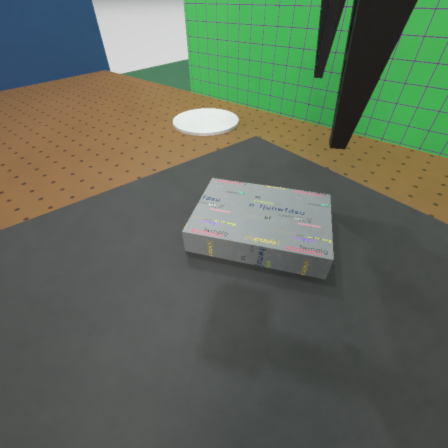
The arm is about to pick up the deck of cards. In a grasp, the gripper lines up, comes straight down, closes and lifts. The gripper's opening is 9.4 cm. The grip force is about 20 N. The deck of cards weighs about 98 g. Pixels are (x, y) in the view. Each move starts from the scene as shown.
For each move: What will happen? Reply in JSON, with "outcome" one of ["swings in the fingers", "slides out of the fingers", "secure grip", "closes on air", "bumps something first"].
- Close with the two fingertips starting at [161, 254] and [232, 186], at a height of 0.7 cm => {"outcome": "slides out of the fingers"}
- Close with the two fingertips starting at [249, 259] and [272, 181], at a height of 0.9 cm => {"outcome": "secure grip"}
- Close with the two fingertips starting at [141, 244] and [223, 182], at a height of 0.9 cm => {"outcome": "slides out of the fingers"}
